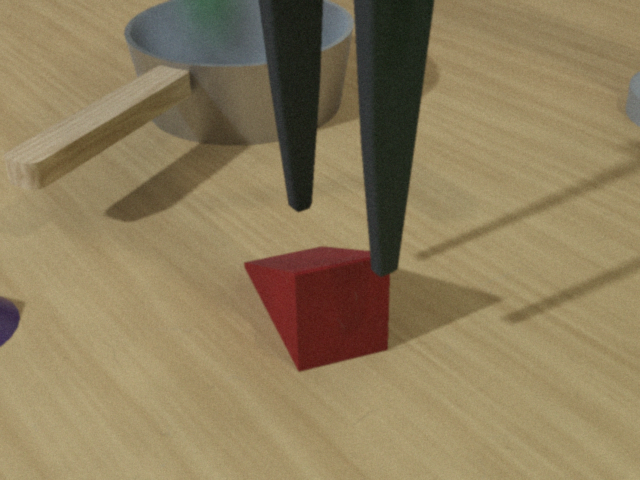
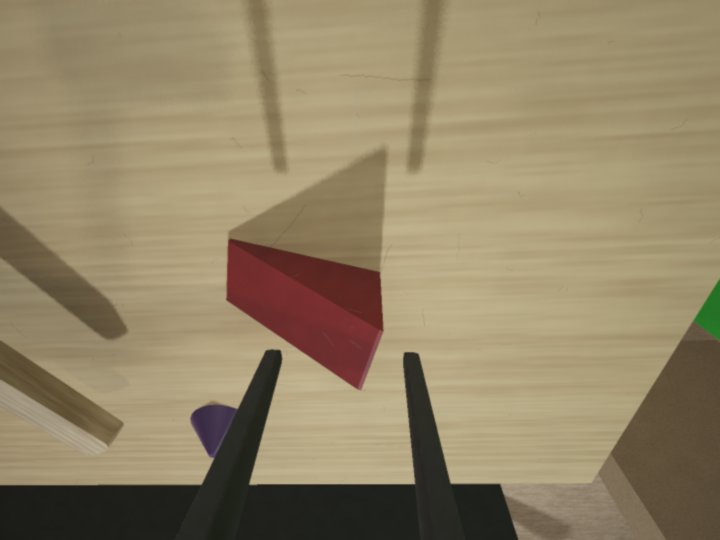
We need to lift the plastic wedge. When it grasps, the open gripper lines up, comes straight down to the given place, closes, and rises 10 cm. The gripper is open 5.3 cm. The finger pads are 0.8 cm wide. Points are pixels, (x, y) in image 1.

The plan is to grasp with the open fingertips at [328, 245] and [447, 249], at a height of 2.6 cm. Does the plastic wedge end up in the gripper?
No
